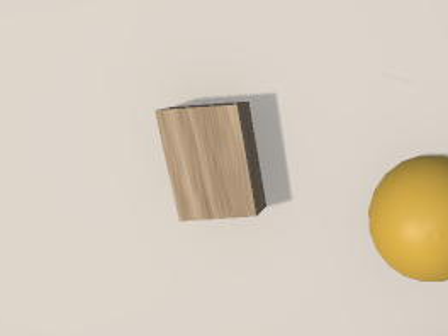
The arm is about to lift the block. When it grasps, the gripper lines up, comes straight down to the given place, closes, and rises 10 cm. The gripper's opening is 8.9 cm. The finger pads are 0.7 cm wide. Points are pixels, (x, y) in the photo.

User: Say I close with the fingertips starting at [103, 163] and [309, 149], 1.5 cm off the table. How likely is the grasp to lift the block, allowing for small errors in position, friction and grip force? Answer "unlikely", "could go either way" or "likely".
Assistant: likely
